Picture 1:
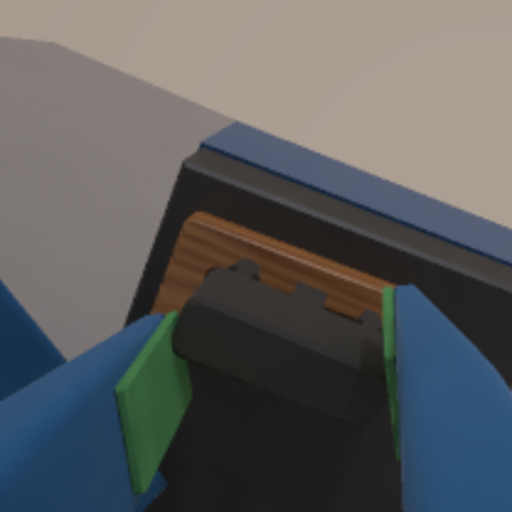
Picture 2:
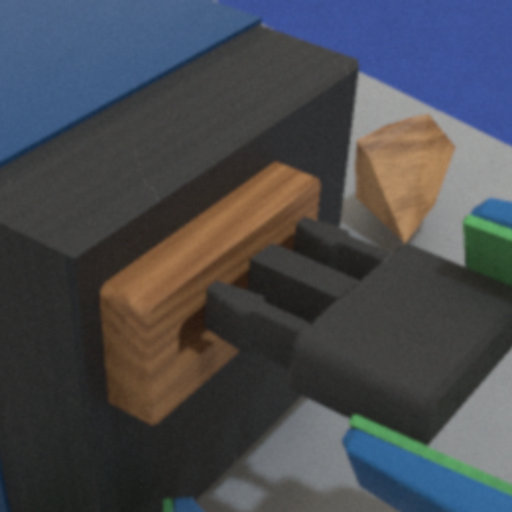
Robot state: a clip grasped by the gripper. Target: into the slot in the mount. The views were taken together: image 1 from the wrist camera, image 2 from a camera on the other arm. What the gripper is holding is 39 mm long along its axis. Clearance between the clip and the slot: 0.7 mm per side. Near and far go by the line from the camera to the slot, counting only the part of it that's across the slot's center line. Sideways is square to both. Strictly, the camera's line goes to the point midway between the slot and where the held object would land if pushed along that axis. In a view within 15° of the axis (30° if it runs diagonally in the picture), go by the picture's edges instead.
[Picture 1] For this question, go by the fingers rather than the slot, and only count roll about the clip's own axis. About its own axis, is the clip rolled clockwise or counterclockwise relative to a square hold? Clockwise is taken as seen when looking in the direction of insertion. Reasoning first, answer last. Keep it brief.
Across its leading end, its midline runs from (236,275) to (372,332)
Square in the fingers, that would run from (232,312) to (378,296)
So it's rolled about 30° clockwise
Final answer: Clockwise
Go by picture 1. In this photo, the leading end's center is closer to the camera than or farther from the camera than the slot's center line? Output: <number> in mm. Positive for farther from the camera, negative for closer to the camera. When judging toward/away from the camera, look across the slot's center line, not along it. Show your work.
Picture 1: leading end at (305,304), slot at (282,315)
Picture 2: leading end at (257,270), slot at (239,298)
Let g be the gap along the axis, d the offset away from picture 1's camera, and s the offset to the right in picture 1
s ≈ 3.2 mm
In picture 1 it looks -3.7 mm out along the axis: 0.28 g + 0.96 d - 0.03 s = -3.7
In picture 2 it looks 0.7 mm out along the axis: 0.9 g + 0.29 d + 0.34 s = 0.7
Solving: g = 0.9 mm, d = -4.0 mm
Final answer: -4.0
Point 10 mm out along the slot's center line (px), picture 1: (275,329)
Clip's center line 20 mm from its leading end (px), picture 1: (294,332)
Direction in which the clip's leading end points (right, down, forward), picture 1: [-0.08, -0.22, 0.97]
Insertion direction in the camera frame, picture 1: [-0.08, -0.22, 0.97]
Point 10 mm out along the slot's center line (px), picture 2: (292,323)
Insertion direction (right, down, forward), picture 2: [-0.83, -0.44, 0.33]
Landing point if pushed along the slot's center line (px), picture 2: (252,268)
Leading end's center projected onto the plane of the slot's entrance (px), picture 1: (305,303)
